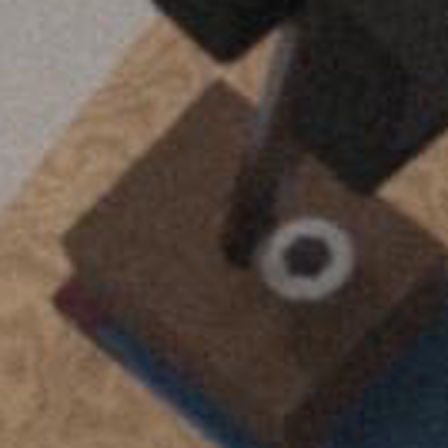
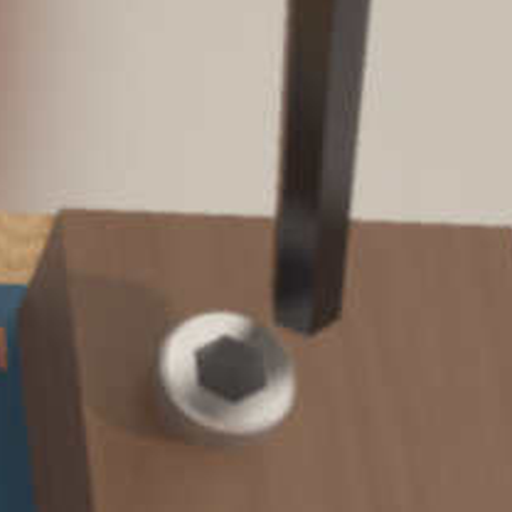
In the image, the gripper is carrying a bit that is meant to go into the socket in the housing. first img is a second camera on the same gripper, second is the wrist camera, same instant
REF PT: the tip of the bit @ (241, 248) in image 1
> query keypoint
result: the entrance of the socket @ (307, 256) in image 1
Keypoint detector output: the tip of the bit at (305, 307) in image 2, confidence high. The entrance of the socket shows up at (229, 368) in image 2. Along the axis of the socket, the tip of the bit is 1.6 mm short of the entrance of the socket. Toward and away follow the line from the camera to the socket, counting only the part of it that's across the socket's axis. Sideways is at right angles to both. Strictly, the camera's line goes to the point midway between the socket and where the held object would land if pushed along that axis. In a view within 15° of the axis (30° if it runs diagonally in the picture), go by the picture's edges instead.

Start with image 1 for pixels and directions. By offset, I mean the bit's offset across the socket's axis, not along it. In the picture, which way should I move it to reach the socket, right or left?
right

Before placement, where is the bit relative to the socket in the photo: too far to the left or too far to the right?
It's too far to the left.

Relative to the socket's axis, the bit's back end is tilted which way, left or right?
right

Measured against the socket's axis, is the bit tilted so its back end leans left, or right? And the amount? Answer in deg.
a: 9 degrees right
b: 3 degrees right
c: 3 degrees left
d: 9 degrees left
a

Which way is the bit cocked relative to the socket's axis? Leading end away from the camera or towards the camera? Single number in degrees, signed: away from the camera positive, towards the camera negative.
13

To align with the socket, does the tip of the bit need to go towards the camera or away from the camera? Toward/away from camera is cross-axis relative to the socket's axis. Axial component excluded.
towards

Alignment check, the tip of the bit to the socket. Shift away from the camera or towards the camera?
towards
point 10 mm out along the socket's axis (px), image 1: (301, 213)
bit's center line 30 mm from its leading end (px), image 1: (272, 159)
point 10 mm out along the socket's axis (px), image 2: (272, 292)
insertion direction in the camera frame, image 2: [-0.16, 0.42, 0.89]
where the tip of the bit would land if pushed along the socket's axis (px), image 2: (298, 319)
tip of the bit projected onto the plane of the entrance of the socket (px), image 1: (243, 255)
